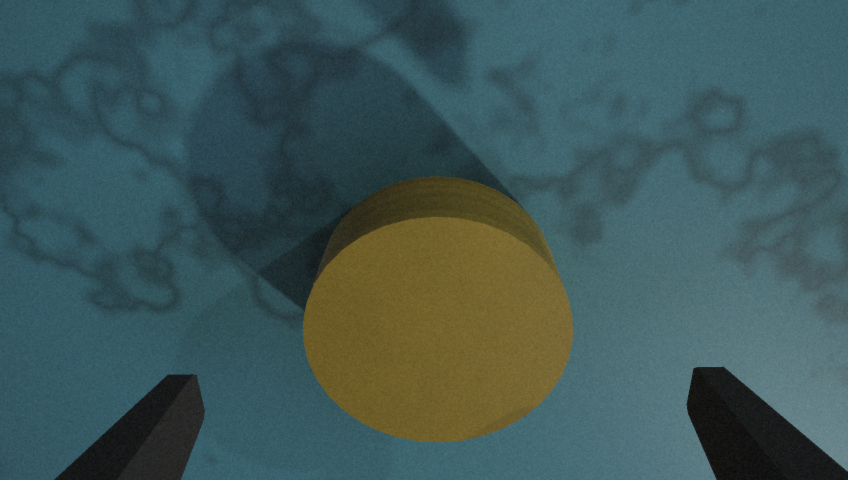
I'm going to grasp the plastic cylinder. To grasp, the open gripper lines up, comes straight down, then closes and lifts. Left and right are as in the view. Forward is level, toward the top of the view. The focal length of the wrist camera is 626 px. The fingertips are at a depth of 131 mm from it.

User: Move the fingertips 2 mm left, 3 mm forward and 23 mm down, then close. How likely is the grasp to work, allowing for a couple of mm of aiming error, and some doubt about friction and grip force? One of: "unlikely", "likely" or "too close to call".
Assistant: likely

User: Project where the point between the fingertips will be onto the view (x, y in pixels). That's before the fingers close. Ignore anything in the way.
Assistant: [435, 318]

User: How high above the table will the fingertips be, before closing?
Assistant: 21 mm
